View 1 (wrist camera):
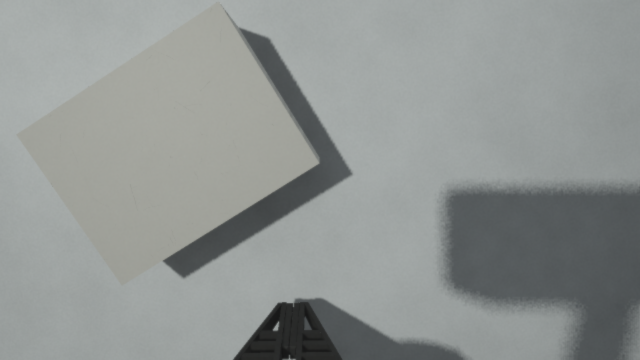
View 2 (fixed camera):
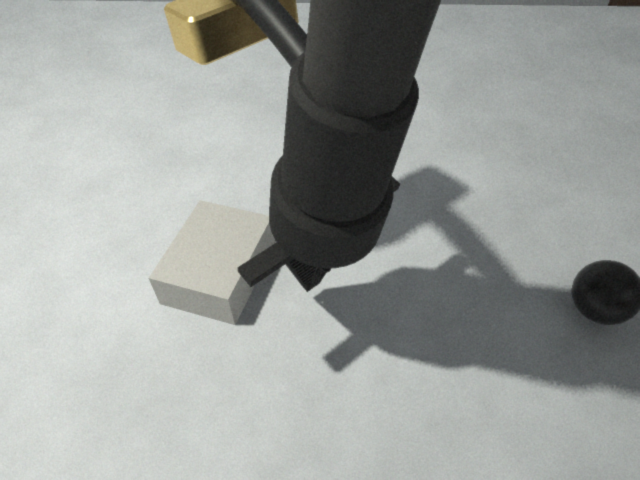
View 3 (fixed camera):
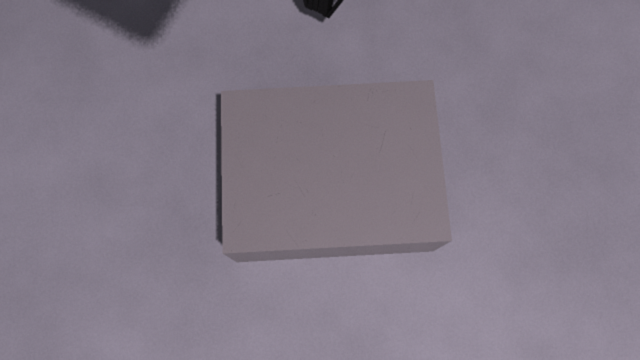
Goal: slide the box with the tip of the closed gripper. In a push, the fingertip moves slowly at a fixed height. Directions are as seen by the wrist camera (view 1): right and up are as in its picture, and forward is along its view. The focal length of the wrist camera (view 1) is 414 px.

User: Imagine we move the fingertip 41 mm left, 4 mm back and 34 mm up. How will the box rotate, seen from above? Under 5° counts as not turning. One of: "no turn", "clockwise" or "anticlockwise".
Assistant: clockwise

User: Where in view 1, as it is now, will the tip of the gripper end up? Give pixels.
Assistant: (173, 212)

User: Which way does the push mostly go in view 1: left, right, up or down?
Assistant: left

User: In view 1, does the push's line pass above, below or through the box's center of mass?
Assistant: Below it

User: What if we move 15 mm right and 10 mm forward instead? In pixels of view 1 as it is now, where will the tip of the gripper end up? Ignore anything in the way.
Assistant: (334, 299)
